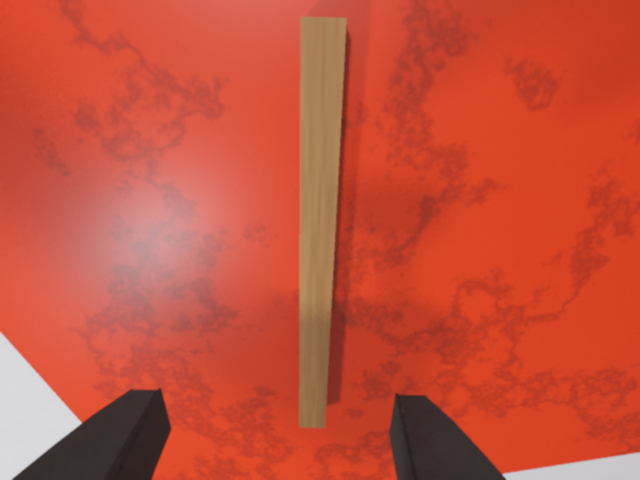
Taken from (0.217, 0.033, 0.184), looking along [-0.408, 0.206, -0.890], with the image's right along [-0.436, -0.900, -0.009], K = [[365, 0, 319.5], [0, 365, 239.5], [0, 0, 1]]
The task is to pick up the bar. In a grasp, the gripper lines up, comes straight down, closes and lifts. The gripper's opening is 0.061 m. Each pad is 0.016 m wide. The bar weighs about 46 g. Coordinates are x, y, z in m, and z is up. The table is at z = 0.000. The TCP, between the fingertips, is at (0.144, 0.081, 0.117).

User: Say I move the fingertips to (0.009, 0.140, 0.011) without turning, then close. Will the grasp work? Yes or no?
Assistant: Yes

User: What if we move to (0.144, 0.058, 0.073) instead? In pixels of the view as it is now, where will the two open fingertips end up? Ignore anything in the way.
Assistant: (263, 287) and (430, 290)

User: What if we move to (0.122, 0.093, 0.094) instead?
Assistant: (202, 400) and (372, 404)

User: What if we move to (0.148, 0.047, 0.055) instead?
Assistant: (291, 243) and (443, 246)
